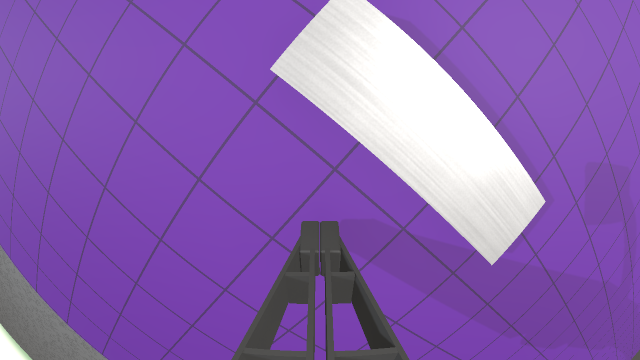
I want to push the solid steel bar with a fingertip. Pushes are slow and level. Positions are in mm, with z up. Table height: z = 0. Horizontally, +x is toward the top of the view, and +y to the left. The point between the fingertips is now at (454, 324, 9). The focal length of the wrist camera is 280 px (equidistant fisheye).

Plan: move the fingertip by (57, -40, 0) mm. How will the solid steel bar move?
It slides, and turns clockwise by about 35° (seen from above).

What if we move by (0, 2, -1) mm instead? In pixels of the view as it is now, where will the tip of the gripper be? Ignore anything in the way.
(315, 232)
